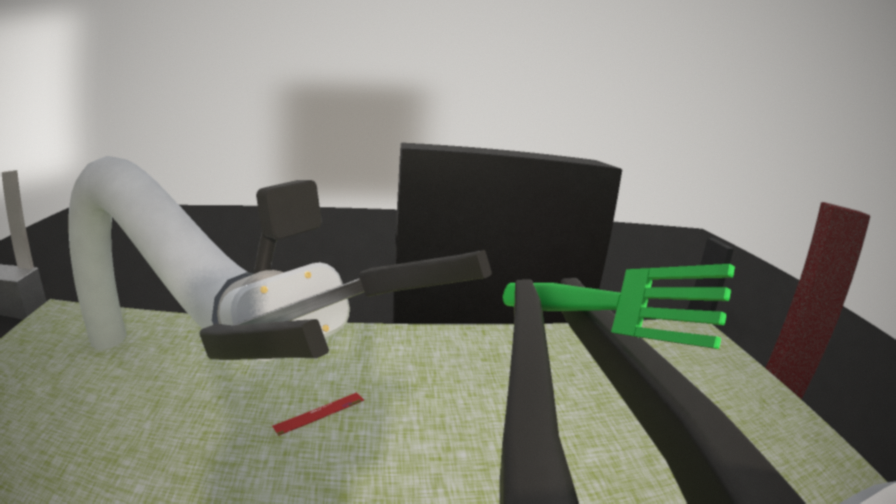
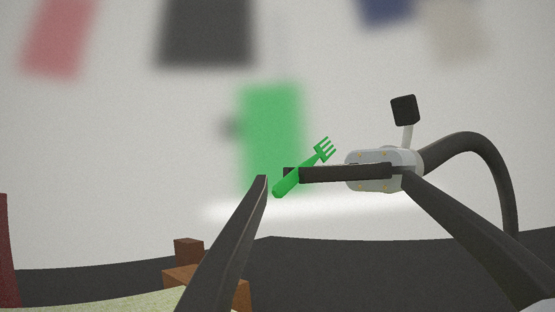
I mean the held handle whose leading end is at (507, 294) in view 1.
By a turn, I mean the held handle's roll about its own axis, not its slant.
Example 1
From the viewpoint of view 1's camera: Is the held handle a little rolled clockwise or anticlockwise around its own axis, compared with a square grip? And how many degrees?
19° clockwise
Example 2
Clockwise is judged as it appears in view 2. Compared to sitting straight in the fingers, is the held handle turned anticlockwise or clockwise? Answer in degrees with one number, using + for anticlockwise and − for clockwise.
19
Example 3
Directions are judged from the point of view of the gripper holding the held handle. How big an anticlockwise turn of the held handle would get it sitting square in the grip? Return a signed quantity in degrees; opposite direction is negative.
19
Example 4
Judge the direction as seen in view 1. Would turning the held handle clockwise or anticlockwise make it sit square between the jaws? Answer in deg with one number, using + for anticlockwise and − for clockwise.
19
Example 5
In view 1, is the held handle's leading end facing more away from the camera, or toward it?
Away
